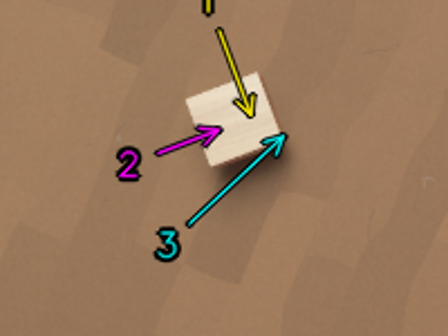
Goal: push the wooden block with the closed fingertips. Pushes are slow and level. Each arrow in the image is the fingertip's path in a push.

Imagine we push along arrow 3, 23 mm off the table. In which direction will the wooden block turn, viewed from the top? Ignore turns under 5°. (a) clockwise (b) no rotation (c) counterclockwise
c
